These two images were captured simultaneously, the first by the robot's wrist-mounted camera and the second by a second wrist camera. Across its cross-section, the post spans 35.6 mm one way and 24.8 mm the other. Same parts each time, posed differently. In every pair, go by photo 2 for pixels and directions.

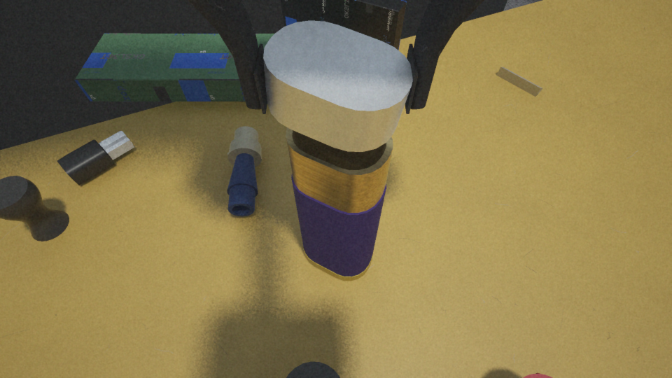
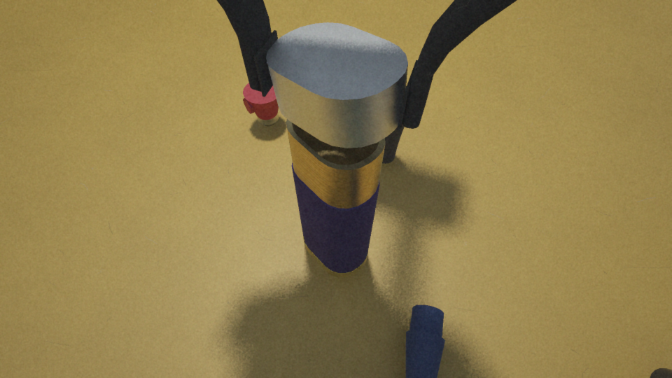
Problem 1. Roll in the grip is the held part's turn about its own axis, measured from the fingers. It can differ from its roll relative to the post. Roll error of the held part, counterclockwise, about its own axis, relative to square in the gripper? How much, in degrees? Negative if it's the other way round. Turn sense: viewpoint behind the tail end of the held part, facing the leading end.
-25

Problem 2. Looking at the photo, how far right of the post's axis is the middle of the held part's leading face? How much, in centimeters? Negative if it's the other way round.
+0.13

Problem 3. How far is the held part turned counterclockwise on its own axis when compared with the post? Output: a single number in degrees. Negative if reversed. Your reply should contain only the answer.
+4

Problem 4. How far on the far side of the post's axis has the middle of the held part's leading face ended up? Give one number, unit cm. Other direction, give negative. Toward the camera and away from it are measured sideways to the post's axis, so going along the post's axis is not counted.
-0.17

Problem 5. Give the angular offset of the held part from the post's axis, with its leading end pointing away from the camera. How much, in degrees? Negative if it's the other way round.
-4

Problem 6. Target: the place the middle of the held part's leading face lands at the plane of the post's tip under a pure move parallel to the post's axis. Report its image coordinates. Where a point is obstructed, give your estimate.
(338, 133)

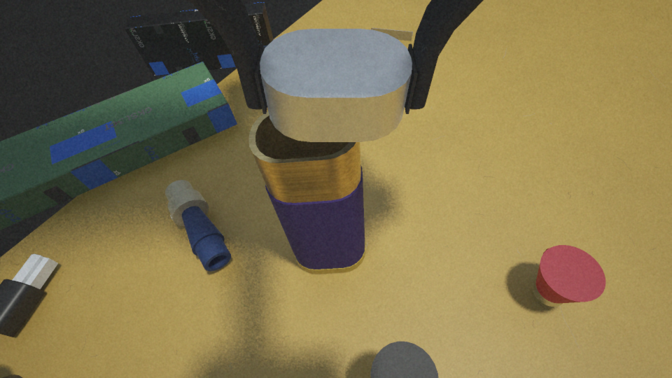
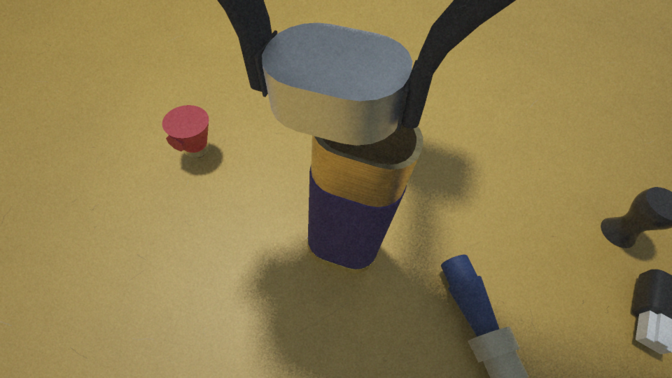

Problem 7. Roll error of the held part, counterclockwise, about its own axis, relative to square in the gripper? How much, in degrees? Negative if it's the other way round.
0

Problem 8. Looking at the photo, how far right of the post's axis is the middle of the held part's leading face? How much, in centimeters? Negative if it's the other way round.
-1.11

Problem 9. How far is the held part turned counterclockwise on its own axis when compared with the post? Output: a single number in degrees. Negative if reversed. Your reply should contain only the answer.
-2

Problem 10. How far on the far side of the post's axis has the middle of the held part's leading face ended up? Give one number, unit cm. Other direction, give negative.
+0.11

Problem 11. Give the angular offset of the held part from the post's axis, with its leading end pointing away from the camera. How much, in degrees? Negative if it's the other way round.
-1

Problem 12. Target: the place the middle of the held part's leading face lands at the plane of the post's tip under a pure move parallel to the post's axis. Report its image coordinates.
(334, 124)

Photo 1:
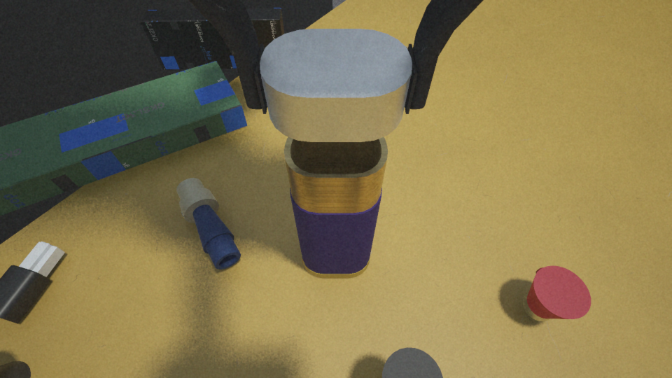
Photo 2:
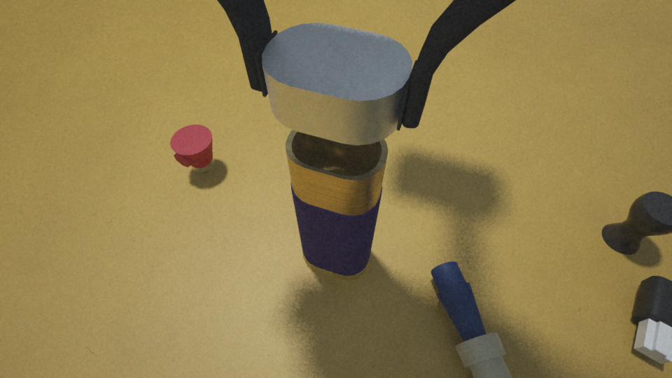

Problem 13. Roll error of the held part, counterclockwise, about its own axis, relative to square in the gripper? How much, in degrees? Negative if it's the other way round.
0

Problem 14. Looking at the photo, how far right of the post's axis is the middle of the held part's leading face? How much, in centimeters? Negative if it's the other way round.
0.00

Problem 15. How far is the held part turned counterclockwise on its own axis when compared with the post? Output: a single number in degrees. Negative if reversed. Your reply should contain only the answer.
0

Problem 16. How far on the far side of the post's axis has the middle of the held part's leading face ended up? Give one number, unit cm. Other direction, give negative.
0.00

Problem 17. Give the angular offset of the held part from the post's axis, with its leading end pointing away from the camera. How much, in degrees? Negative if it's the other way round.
0

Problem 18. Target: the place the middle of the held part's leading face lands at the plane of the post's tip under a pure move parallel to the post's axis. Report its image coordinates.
(336, 146)

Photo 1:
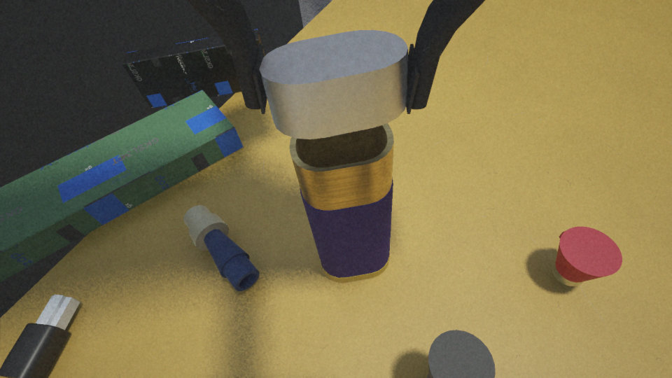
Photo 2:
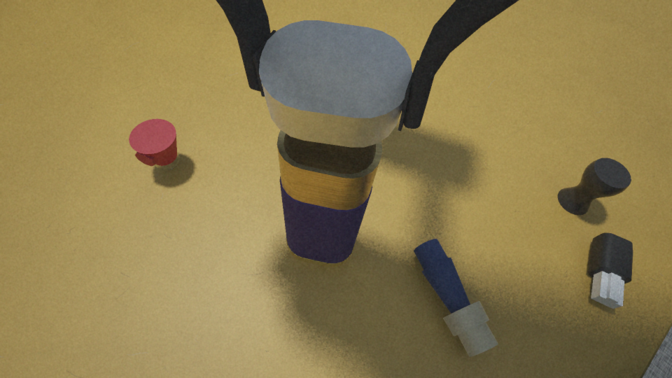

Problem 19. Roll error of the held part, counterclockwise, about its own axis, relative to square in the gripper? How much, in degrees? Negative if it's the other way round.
+11

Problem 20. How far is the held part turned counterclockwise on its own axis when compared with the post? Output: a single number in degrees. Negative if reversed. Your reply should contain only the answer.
+4

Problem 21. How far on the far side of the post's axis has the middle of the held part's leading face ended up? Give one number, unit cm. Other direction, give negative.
+0.29

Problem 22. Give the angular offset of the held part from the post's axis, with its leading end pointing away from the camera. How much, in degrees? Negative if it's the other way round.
+10

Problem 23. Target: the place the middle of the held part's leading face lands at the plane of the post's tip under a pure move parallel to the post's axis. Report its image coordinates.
(330, 136)
